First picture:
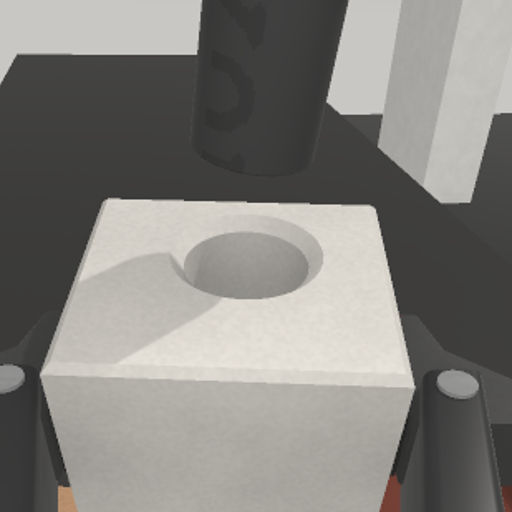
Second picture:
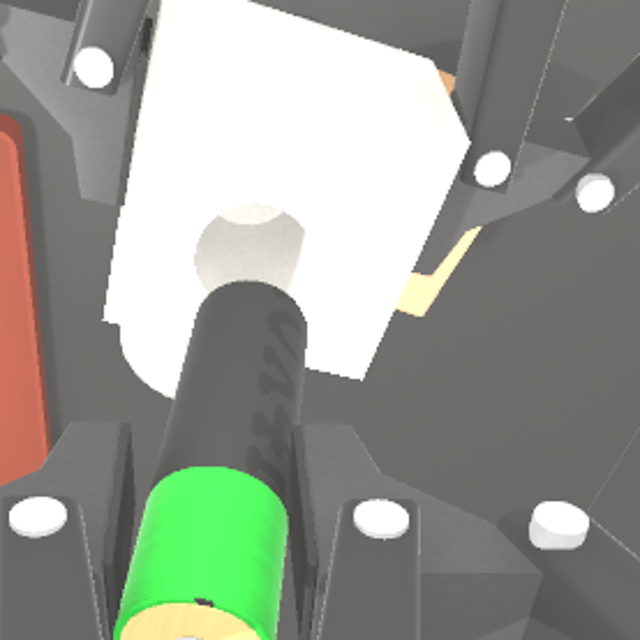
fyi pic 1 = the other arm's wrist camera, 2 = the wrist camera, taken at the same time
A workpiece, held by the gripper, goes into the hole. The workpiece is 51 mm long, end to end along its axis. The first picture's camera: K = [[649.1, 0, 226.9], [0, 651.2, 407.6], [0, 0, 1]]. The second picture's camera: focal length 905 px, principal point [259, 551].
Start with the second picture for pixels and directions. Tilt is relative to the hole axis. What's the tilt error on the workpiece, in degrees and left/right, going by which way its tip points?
7° right
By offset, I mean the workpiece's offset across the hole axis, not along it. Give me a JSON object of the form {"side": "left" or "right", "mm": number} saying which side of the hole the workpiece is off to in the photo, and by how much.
{"side": "left", "mm": 0.8}
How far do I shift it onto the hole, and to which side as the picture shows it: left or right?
0.8 mm to the right
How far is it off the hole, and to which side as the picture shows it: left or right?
0.8 mm to the left
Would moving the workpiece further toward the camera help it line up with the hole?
Yes
